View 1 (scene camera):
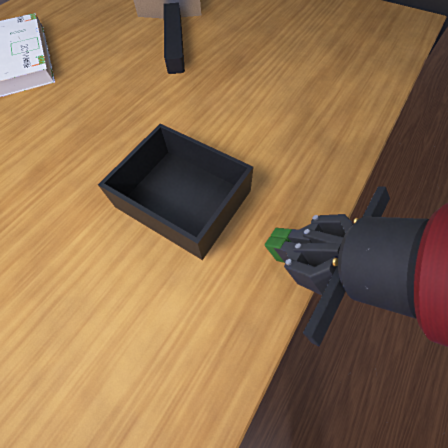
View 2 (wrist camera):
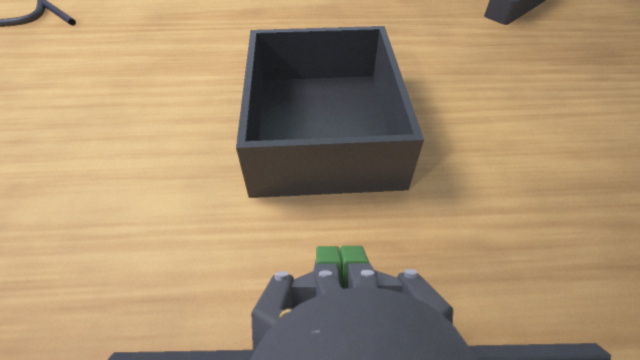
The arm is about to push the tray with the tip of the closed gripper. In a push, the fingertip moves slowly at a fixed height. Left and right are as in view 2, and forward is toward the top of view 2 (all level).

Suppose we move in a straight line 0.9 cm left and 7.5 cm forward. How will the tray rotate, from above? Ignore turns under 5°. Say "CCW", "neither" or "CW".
neither

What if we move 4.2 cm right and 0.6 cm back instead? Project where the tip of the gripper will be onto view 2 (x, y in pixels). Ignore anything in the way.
[436, 284]

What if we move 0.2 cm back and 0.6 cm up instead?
[340, 268]
